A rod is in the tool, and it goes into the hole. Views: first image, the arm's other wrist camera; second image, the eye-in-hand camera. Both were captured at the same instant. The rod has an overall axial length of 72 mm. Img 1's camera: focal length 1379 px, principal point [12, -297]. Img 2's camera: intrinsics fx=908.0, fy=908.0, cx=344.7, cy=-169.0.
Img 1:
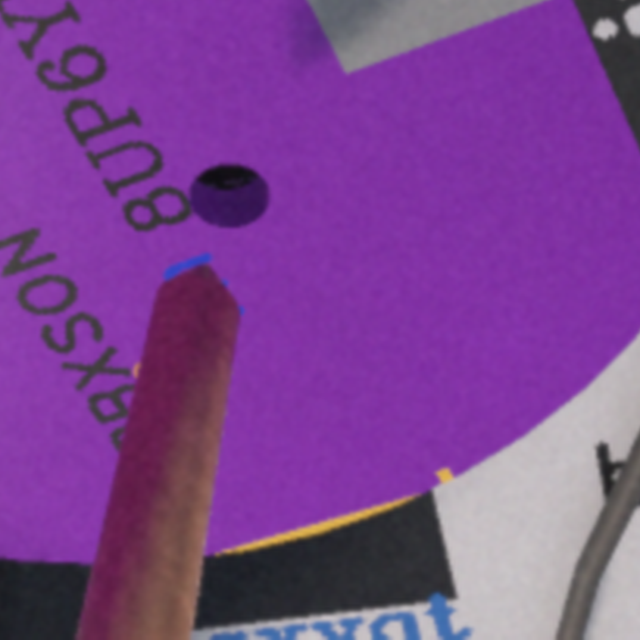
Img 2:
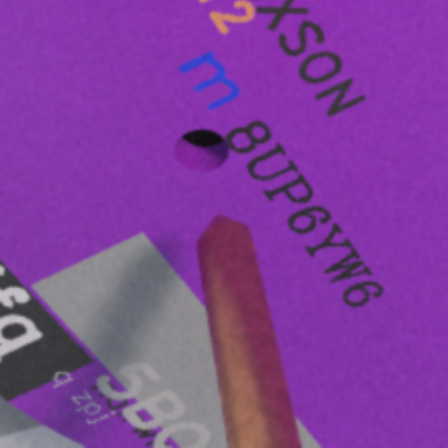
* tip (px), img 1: [204, 269]
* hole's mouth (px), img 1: [229, 196]
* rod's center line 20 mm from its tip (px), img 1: [165, 474]
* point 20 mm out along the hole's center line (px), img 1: [248, 373]
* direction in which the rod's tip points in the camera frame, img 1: [0.27, -0.38, 0.89]
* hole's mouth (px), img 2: [202, 150]
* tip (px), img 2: [219, 219]
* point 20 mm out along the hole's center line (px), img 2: [189, 265]
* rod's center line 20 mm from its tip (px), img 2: [245, 348]
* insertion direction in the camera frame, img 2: [-0.07, -0.36, 0.93]
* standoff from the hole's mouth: 11.1 mm
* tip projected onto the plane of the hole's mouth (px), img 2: [224, 159]
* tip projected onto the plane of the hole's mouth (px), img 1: [197, 179]

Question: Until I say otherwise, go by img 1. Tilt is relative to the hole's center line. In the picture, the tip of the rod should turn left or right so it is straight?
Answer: left

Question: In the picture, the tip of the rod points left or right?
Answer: right

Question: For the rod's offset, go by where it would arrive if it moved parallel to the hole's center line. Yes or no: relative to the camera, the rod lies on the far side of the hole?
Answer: No

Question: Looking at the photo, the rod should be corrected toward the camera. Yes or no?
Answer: No

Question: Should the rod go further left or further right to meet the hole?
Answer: right

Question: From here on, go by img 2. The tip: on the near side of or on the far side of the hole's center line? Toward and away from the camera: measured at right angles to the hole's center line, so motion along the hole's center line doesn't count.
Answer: far side

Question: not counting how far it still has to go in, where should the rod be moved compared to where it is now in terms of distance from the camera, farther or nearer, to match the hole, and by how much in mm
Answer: nearer, 1.4 mm

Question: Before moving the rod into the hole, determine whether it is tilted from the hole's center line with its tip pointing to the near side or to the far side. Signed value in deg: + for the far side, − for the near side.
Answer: 3

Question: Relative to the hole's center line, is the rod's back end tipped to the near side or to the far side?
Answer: near side
